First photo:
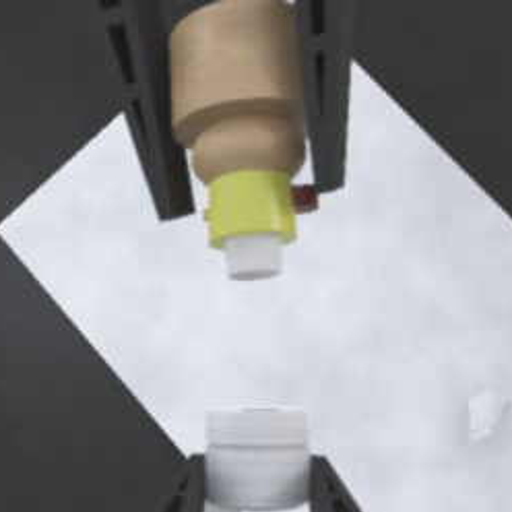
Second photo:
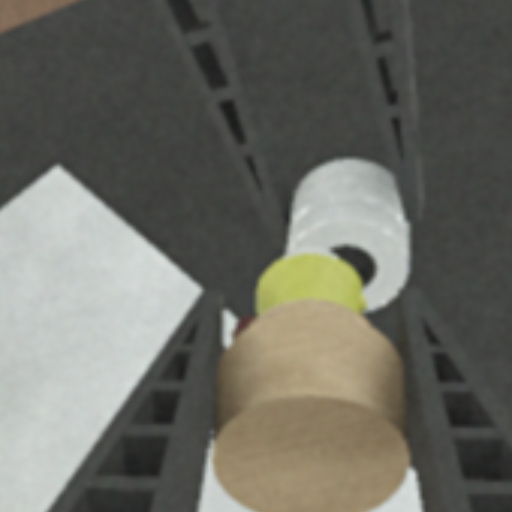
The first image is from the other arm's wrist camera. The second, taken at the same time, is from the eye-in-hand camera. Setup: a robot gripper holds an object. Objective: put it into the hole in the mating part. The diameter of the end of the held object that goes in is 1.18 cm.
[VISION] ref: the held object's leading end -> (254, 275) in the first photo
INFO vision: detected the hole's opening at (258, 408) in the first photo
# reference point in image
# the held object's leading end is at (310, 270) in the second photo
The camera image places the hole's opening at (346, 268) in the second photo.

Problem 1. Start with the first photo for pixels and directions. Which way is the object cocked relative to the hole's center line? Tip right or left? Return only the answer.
right
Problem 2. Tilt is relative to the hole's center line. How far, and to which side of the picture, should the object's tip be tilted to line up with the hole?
4° to the left
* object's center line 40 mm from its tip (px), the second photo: (309, 431)
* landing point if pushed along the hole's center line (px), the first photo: (252, 411)
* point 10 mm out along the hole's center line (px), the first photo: (258, 368)
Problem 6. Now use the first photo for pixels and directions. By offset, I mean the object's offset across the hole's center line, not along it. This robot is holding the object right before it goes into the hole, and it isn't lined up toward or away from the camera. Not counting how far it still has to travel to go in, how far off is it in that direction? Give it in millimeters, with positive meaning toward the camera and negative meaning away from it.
+22.9 mm
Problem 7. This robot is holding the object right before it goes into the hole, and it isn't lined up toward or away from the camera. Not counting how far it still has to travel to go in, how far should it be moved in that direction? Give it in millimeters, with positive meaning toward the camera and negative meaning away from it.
-22.9 mm
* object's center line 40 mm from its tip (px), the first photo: (244, 74)
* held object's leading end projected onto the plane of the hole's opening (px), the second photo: (319, 182)
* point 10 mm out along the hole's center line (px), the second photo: (344, 298)
